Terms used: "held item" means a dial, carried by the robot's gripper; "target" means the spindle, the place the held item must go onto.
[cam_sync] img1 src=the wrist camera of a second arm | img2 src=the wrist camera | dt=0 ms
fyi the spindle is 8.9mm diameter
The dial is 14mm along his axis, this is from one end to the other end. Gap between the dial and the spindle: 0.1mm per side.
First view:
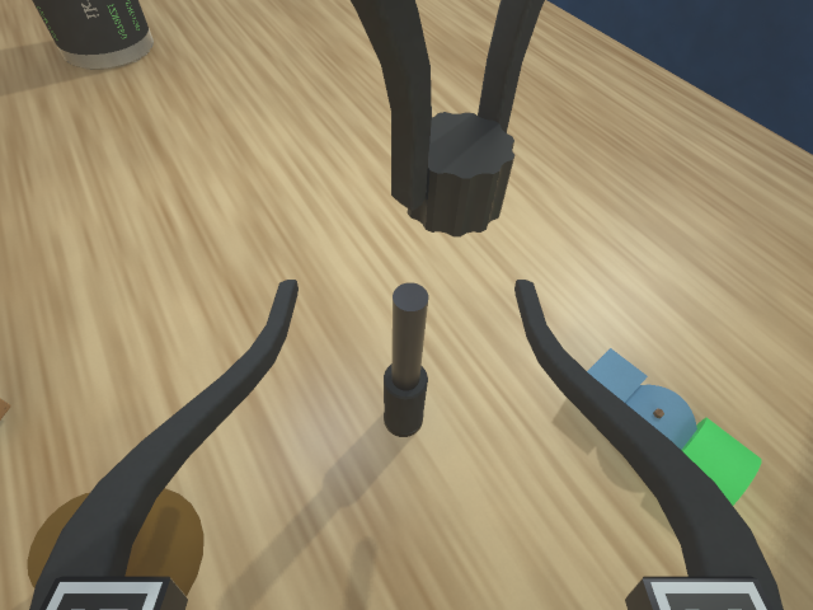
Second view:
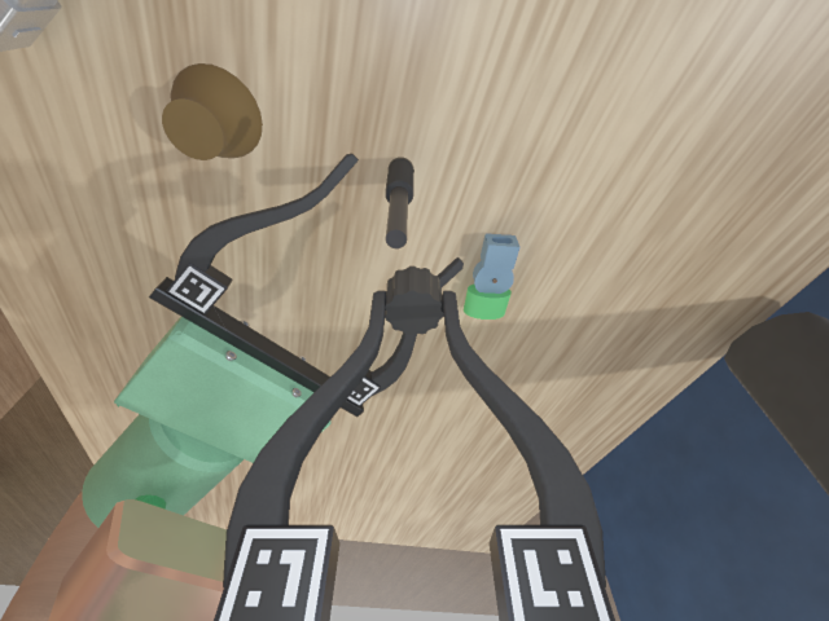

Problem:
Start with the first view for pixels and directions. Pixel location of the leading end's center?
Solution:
(452, 201)
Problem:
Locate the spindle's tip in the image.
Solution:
(410, 296)
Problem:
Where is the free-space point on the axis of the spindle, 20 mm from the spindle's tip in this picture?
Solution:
(414, 239)
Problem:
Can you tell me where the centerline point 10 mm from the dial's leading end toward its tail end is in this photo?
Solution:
(458, 160)
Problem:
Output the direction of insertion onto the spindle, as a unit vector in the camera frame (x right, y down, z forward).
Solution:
[-0.03, 0.59, 0.81]
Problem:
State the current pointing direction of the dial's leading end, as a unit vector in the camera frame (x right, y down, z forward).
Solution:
[-0.03, 0.59, 0.80]
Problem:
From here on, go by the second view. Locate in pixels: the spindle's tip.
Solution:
(396, 239)
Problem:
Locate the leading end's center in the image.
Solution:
(413, 288)
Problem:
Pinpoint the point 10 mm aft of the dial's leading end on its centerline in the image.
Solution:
(413, 306)
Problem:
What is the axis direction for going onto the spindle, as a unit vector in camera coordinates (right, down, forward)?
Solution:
[0.00, -0.66, 0.75]
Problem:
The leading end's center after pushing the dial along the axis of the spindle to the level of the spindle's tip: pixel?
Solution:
(413, 246)
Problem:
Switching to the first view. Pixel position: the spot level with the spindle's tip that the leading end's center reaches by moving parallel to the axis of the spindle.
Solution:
(440, 288)
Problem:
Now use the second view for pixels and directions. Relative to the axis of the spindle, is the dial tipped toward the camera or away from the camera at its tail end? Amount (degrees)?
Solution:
0°
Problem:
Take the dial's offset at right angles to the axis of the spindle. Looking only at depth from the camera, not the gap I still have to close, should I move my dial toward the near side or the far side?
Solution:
Toward the near side.
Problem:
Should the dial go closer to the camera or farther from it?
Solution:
Closer
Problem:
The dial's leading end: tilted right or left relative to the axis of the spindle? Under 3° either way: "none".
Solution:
none
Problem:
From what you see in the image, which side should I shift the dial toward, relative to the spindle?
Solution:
The left
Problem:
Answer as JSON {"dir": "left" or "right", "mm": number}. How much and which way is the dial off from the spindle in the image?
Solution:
{"dir": "right", "mm": 7}
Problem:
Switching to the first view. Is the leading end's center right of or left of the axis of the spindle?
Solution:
Right
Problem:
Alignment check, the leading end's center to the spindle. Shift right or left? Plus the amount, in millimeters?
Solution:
Left, 7 mm
